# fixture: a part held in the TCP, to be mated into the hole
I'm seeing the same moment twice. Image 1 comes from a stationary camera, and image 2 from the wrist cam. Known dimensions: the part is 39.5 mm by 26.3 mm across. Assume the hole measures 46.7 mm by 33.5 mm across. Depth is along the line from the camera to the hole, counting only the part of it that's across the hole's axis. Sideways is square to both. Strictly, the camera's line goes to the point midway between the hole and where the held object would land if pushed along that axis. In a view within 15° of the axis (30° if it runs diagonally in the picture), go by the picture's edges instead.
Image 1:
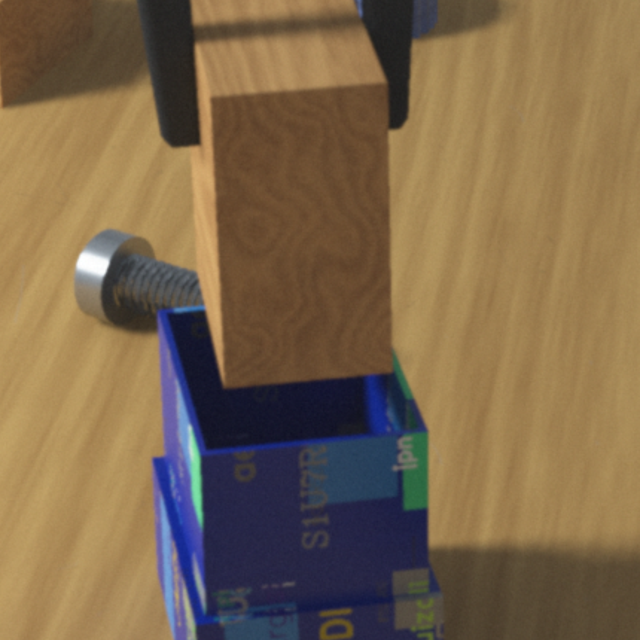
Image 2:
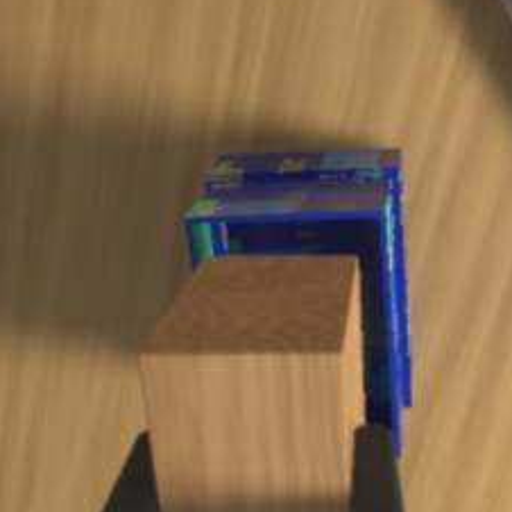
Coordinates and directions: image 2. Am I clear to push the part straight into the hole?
Not yet. Roll the part 2° counterclockwise, as seen from its back end. Then push it straight in.
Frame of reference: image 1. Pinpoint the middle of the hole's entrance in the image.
(288, 368)
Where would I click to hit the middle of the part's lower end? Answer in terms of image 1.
(292, 321)
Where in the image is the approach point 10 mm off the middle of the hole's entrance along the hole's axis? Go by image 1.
(286, 313)
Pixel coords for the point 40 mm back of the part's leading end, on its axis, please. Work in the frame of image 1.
(283, 92)
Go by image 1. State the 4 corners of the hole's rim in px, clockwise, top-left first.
(166, 312), (362, 294), (419, 428), (205, 450)
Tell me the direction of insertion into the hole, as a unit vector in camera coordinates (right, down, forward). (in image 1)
[0.02, 0.88, 0.48]
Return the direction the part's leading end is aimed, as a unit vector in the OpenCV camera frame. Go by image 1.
[0.03, 0.87, 0.49]
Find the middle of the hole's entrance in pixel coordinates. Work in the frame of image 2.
(299, 345)
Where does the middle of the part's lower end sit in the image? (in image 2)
(289, 363)
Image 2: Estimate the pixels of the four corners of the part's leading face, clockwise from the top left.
(205, 256), (357, 255), (365, 460), (227, 462)
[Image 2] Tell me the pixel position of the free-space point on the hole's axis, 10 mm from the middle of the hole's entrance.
(293, 364)
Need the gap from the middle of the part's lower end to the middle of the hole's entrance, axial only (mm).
8.2 mm
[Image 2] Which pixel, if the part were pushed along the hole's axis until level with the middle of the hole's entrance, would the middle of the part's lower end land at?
(294, 348)
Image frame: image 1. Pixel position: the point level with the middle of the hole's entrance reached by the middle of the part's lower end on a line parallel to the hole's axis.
(293, 366)
